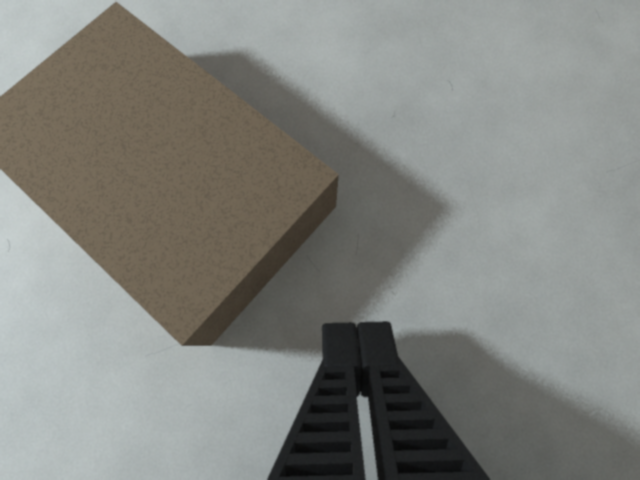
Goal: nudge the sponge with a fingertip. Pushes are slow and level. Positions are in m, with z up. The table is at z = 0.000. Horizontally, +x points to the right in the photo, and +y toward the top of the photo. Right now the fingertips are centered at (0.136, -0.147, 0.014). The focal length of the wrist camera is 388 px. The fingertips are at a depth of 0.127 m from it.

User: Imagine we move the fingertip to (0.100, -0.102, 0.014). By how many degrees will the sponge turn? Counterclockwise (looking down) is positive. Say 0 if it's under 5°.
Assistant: 6
